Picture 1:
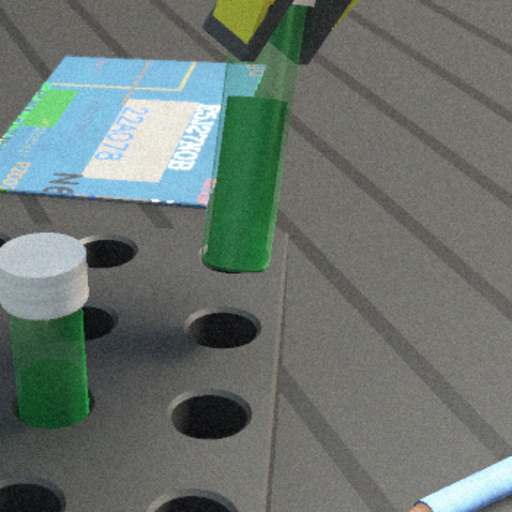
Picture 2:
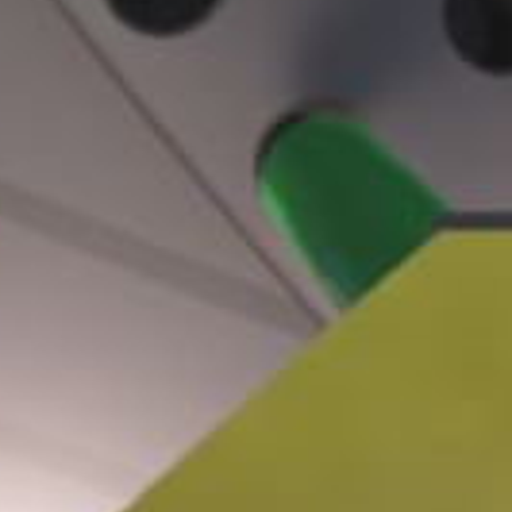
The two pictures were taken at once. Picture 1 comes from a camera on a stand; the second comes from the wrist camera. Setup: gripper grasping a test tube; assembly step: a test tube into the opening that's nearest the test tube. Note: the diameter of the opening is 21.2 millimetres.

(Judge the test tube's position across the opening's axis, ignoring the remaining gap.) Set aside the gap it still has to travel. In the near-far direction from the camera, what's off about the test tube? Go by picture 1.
It's too near the camera.
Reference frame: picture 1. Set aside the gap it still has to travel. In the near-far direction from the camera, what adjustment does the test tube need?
Move it farther from the camera.
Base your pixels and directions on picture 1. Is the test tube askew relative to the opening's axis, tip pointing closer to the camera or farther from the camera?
Closer
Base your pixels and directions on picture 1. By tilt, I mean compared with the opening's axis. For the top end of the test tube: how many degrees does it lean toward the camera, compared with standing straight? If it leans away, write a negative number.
-20°
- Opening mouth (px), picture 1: (222, 327)
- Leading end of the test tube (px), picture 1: (234, 266)
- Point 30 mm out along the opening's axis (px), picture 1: (222, 241)
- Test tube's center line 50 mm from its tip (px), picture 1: (257, 95)
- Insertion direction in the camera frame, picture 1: [0.07, 0.83, 0.56]
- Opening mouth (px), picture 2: (319, 165)
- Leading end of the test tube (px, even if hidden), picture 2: (320, 173)
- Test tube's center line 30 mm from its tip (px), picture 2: (387, 250)
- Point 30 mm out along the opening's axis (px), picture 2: (353, 168)
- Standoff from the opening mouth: 23 mm
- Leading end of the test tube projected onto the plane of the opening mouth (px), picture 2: (298, 169)
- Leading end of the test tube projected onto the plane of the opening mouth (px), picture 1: (233, 330)
